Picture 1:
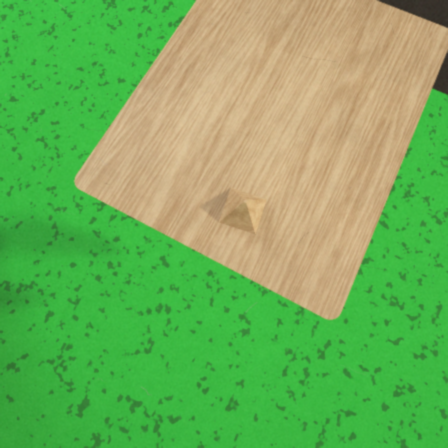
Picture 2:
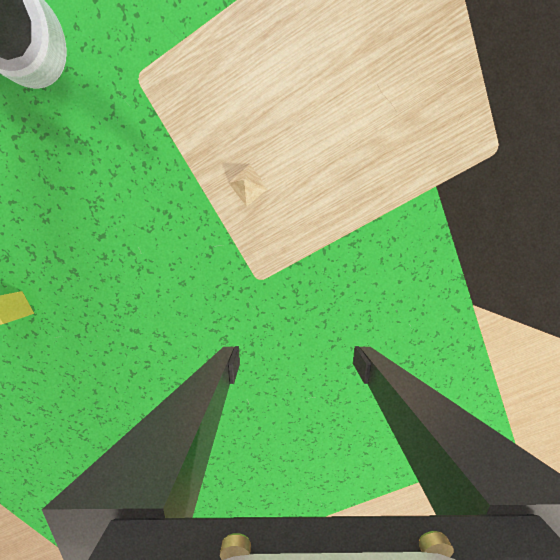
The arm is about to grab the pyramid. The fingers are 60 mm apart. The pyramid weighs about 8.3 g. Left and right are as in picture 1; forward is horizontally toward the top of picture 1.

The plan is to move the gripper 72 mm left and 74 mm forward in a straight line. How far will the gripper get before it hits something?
All the way
